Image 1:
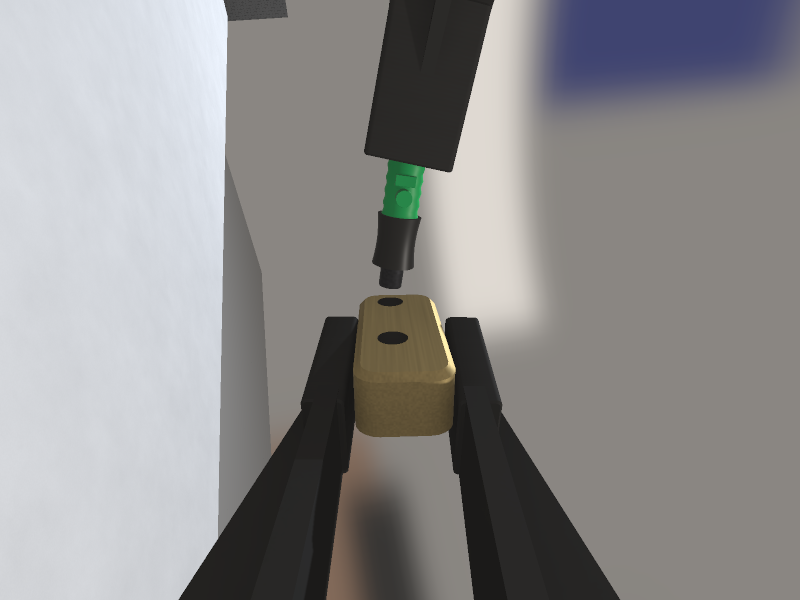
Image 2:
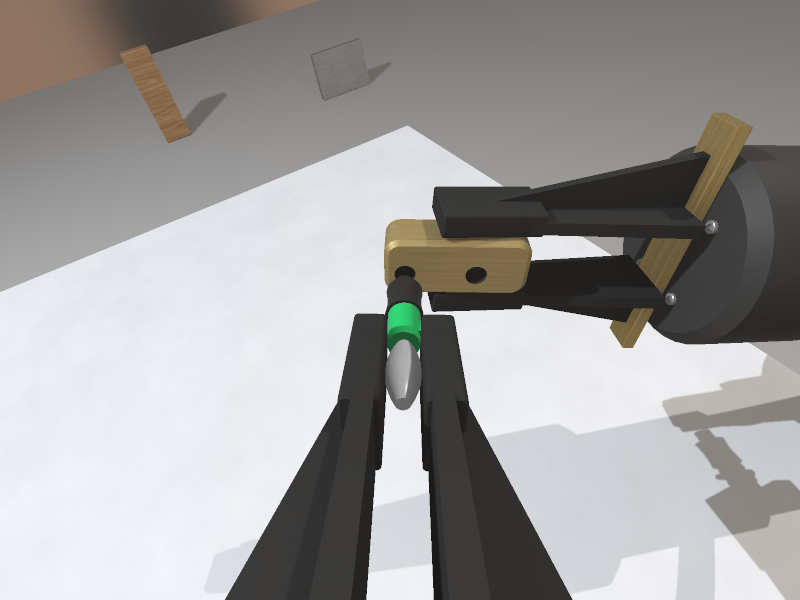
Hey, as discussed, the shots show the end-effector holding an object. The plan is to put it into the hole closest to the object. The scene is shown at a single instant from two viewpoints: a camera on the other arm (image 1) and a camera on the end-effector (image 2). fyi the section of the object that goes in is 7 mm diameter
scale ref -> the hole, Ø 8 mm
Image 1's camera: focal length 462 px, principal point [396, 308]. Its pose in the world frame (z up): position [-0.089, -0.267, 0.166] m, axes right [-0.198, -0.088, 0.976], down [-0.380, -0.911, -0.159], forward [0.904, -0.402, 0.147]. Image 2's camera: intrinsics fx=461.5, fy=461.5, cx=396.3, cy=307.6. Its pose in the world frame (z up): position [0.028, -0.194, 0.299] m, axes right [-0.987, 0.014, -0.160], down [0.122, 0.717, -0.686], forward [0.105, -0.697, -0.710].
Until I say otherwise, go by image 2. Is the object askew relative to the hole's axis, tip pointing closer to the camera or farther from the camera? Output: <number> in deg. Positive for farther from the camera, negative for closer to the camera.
+8
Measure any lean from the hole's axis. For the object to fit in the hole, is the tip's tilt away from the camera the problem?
Yes
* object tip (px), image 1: [389, 285]
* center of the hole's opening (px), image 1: [390, 301]
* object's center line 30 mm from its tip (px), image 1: [403, 185]
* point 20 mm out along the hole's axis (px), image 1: [389, 237]
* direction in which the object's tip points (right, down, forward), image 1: [-0.14, 0.92, 0.36]
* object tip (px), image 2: [404, 283]
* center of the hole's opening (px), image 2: [405, 274]
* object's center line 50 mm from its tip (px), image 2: [403, 374]
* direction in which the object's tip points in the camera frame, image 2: [0.02, -0.54, 0.84]
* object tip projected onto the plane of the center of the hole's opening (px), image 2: [404, 274]
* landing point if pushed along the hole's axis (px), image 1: [390, 301]
